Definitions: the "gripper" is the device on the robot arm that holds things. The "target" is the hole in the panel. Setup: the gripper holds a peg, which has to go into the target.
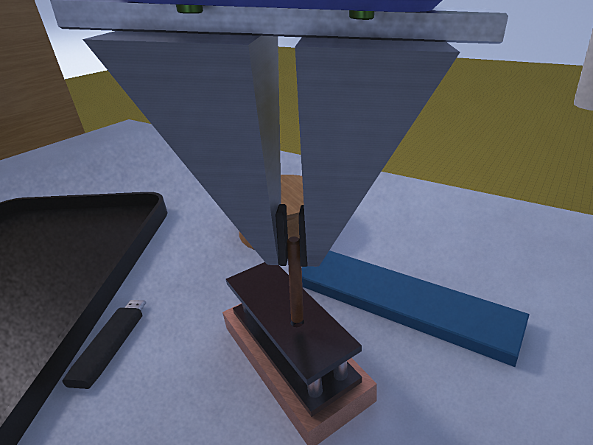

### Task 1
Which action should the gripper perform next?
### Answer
Tilt the peg's rear end 4 degrees left, pivoting on its tip. Move the peg 3 mm away from the camera. Then push it straight in.
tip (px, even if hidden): [297, 319]
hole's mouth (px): [297, 322]
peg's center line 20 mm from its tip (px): [295, 274]
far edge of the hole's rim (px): [296, 317]
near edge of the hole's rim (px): [298, 326]
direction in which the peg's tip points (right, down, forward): [-0.03, 0.85, 0.53]
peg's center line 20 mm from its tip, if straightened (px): [291, 274]
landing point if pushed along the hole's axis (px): [298, 327]
